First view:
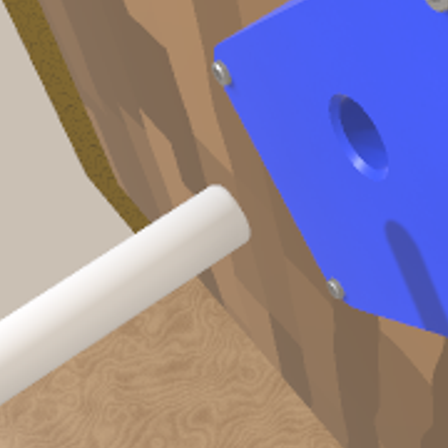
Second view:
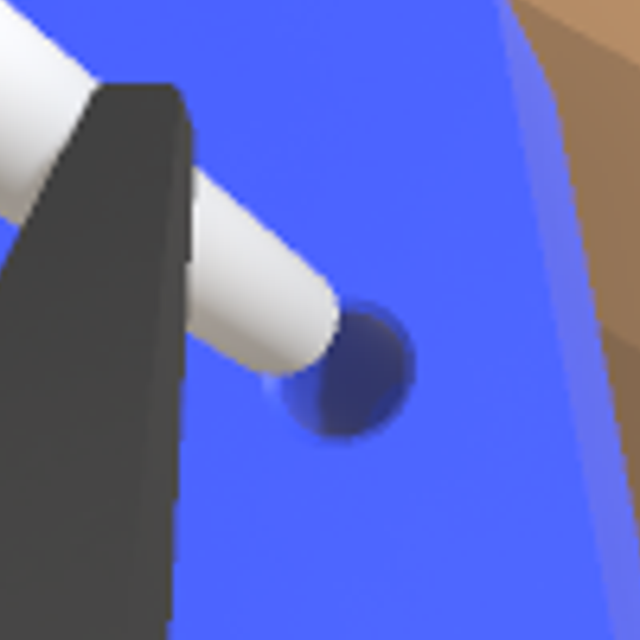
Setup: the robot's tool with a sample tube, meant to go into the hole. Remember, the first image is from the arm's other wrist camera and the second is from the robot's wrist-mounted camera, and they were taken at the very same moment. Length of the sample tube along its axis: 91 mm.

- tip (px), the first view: (233, 211)
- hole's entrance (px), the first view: (358, 138)
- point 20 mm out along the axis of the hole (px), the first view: (264, 199)
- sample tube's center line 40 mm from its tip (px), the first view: (27, 345)
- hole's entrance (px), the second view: (339, 372)
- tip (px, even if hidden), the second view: (283, 321)
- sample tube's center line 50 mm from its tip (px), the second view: (83, 173)
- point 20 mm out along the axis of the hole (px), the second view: (287, 334)
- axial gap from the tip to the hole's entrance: 2.6 cm
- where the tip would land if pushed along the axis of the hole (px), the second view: (350, 371)
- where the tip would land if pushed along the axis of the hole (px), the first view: (355, 132)
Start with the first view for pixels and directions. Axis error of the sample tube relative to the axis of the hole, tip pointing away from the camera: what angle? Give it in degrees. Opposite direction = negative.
-0.2
